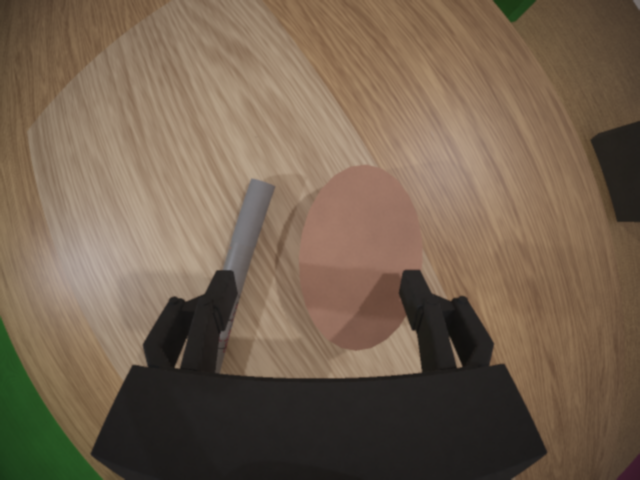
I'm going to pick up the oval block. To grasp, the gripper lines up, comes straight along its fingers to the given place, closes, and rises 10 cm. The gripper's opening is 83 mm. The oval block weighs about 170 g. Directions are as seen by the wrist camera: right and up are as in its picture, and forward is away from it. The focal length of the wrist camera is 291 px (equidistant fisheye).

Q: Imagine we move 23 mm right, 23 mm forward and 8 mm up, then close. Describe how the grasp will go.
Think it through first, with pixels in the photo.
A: Open fingertips: [285, 263] and [426, 261]
Their height above the table: 22 mm
Way in: clear.
The fingers overlap it by 17 mm from their tips.
Width at the pads: 67 mm
Once gripped, the pads press on it head-on.
Weight: about 170 g
Center of mass: [358, 257]
The pads can hold that.
Answer: It's held firmly, and lifts cleanly.
